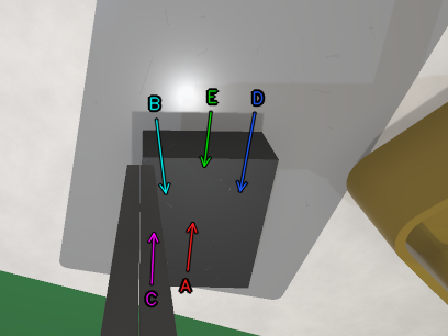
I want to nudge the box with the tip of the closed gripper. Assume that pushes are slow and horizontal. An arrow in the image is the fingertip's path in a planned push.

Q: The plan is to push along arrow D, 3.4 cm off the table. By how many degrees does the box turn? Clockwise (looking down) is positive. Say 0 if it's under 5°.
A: 10
